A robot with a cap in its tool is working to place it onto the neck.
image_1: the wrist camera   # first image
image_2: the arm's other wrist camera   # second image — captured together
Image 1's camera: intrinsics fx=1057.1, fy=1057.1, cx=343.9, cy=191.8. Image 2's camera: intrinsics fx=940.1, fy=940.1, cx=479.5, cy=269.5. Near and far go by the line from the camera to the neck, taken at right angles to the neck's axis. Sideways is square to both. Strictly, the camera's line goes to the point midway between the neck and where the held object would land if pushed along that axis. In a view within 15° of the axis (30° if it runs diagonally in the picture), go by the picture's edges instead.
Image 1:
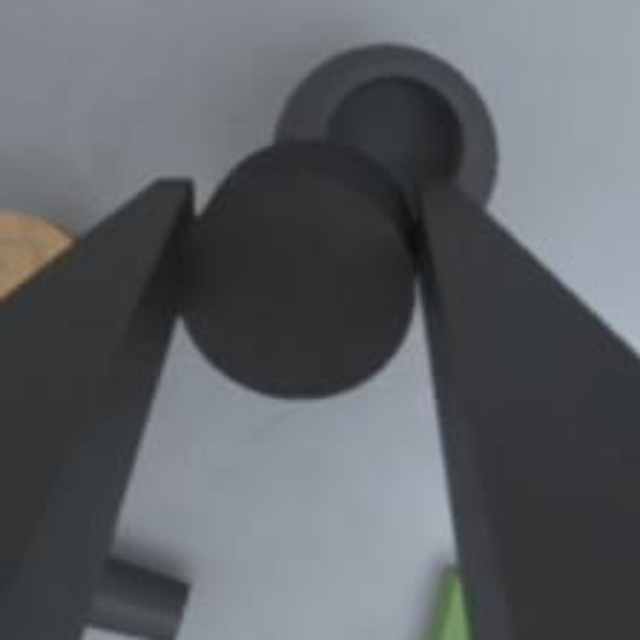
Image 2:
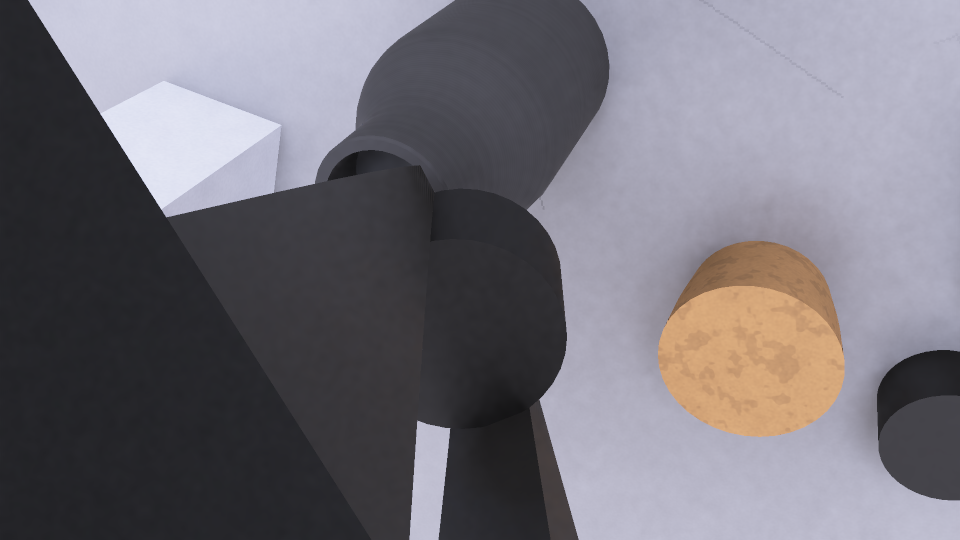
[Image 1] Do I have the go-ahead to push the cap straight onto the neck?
Not yet. Swing the cap's tail end 4.0 degrees right and 16.9 degrees up in the image, pivoting on its leading end. Move the cap 10.9 mm right and 12.6 mm up in the image. Then guide it straight on.
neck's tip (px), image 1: (394, 145)
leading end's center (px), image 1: (310, 241)
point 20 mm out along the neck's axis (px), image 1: (402, 134)
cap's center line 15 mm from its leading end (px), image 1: (296, 285)
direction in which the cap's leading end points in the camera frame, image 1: [0.07, -0.28, 0.96]
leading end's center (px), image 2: (464, 278)
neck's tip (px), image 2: (382, 209)
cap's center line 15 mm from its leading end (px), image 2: (458, 332)
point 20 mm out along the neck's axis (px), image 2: (319, 273)
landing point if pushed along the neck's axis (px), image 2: (485, 248)
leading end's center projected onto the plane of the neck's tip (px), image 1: (312, 239)
